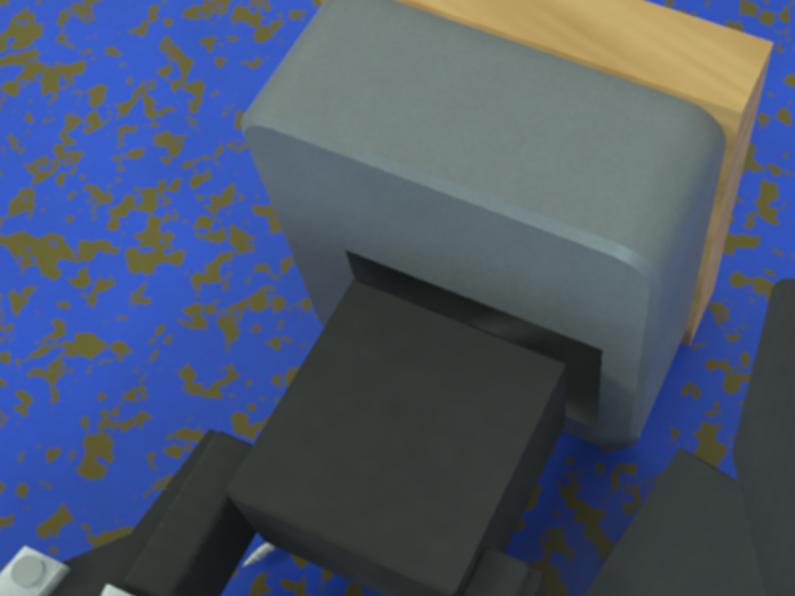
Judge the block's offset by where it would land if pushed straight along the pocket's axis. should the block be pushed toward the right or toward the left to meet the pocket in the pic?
toward the right
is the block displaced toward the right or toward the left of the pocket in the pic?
toward the left
